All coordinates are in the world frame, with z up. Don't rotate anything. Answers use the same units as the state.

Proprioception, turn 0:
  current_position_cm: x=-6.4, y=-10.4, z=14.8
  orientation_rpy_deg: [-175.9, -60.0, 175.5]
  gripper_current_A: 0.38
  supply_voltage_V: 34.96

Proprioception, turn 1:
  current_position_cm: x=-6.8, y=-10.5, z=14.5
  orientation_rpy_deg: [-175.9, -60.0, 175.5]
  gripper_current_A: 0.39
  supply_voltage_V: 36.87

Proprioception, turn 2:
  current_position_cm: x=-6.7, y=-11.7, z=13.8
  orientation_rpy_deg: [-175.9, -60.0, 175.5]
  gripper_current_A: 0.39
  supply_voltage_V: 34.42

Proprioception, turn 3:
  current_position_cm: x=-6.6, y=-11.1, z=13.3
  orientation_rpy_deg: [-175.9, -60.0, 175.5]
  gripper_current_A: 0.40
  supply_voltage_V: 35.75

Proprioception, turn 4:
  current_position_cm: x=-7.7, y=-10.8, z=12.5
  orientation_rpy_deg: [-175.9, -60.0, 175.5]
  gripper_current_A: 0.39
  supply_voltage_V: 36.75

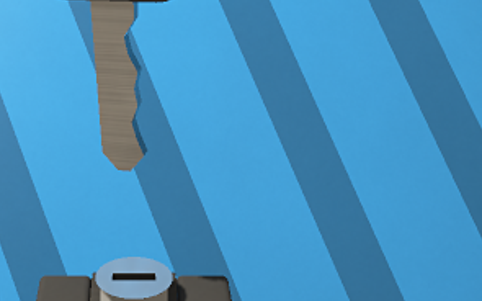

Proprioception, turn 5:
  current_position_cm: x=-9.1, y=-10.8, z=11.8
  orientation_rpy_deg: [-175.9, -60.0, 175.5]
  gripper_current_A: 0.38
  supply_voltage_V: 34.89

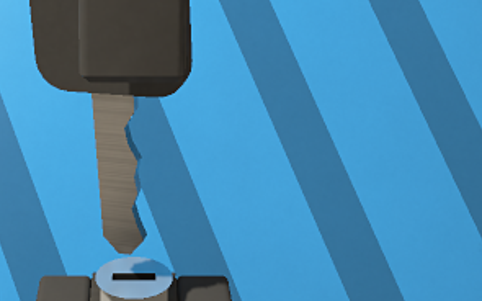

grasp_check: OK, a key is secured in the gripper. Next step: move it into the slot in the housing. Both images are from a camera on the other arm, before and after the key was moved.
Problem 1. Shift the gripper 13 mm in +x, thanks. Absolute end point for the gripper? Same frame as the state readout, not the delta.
x=-7.8, y=-10.8, z=11.8
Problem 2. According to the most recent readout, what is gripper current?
0.38 A
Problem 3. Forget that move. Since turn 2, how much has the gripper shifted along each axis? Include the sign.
x=-2.4, y=0.9, z=-2.0
